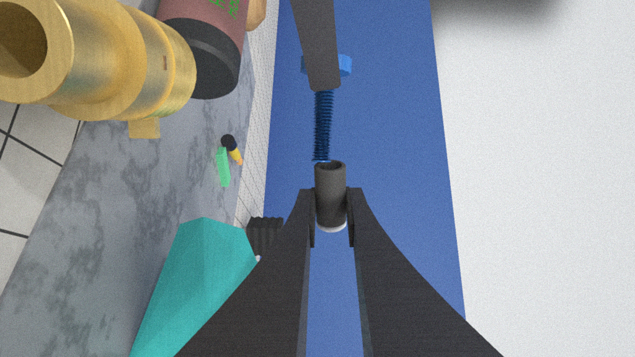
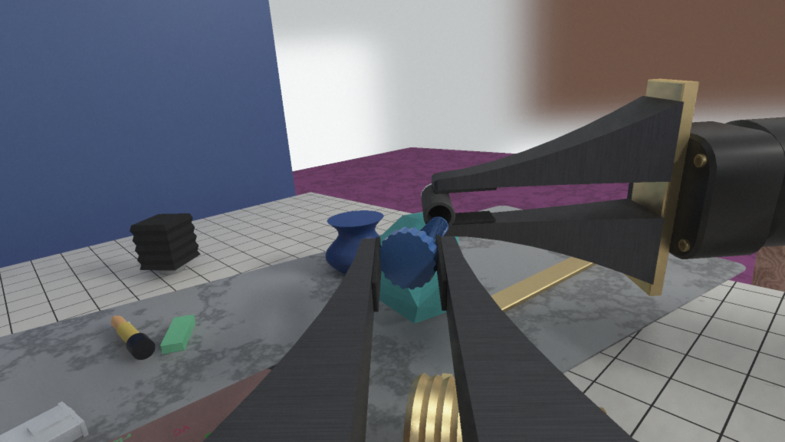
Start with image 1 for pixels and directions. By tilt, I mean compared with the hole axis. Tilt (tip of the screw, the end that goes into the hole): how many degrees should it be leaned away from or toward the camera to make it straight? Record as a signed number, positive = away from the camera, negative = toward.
19°
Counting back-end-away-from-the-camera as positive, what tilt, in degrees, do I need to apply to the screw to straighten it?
-19 degrees
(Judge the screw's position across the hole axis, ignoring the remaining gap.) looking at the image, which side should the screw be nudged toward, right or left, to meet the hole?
right
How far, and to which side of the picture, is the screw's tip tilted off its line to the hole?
5° to the left
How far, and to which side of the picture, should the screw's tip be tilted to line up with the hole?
5° to the right
